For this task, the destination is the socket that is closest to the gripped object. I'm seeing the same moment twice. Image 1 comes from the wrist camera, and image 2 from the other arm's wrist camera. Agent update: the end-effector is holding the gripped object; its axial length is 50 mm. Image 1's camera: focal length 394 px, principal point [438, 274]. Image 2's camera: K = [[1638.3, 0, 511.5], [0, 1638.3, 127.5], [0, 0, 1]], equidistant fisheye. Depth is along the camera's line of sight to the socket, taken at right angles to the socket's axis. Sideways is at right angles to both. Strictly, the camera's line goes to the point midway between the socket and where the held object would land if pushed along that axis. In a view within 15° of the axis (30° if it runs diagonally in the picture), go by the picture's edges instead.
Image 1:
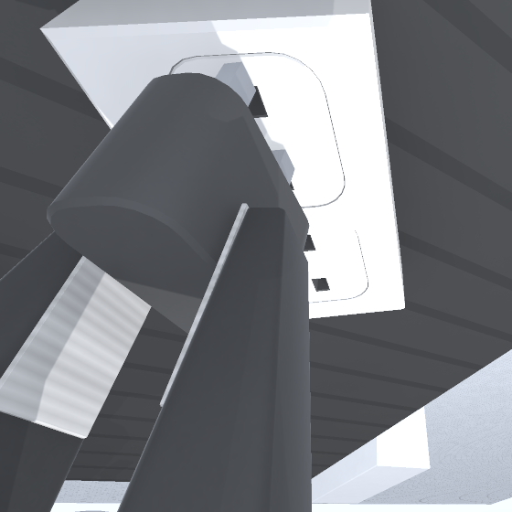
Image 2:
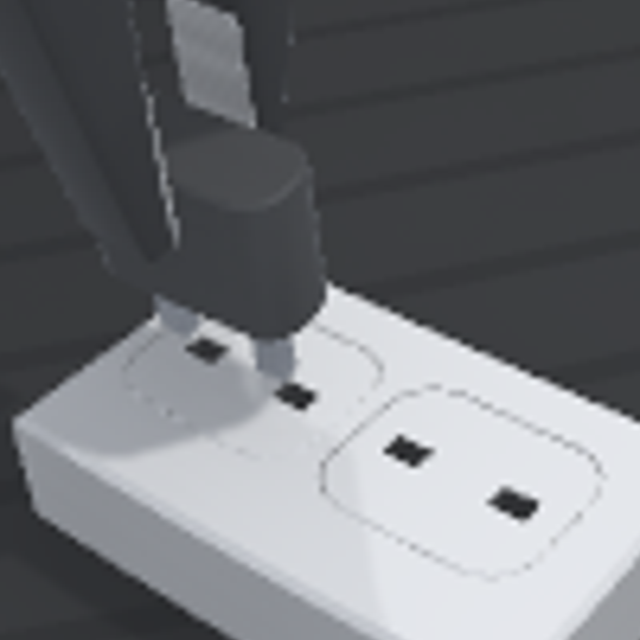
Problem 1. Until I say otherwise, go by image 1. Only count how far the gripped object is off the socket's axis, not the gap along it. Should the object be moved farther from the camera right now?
Yes
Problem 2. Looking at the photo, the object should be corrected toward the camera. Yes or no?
No
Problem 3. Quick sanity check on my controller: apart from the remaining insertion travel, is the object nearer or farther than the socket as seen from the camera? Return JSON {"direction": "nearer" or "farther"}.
{"direction": "nearer"}
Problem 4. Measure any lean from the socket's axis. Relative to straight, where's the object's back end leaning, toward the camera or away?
It's leaning away from the camera.
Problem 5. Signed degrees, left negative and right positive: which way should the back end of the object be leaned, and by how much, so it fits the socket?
+4°
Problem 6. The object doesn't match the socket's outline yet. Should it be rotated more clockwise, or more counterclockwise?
It should be rotated more clockwise.
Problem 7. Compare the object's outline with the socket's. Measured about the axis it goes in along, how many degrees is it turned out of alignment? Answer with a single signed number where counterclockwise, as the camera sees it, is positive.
+6 degrees
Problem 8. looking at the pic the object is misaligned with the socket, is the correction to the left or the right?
to the right
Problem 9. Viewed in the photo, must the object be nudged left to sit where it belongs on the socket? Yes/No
No
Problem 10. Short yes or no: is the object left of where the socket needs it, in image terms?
Yes
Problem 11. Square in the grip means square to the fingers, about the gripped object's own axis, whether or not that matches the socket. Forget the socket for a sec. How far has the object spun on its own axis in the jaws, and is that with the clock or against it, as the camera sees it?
6 degrees against the clock
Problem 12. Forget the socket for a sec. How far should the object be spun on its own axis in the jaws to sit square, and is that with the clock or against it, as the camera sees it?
6 degrees with the clock
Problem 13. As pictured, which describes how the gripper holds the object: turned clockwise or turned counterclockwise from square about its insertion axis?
It's held turned counterclockwise from square.
